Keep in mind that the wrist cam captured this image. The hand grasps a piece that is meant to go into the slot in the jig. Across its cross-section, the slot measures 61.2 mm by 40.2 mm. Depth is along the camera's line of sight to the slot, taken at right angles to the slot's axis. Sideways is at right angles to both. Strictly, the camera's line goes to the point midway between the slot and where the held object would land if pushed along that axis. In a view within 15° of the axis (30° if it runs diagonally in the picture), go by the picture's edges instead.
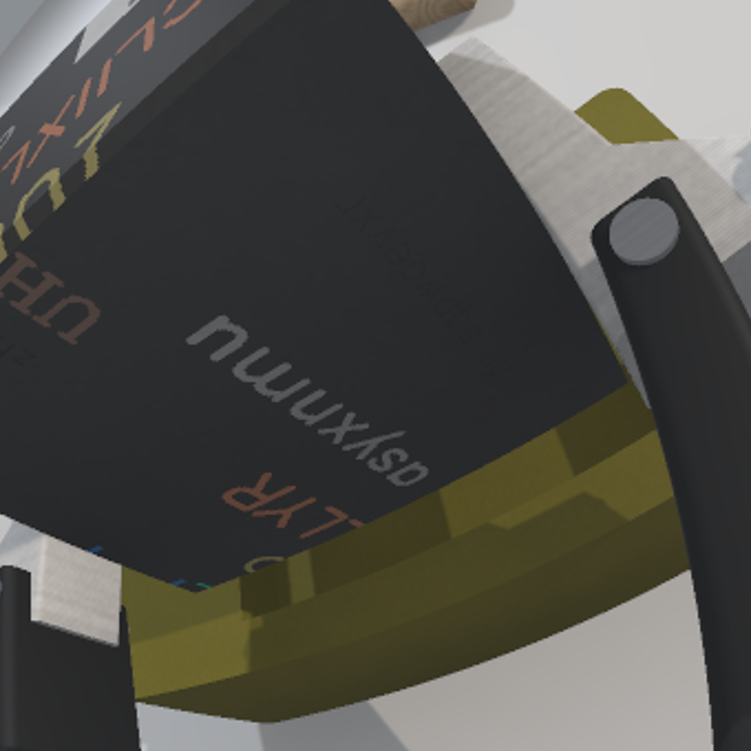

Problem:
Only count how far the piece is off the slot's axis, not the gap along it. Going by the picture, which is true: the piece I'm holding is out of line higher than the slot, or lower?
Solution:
lower
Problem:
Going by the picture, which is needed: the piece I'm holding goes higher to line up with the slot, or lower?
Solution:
higher
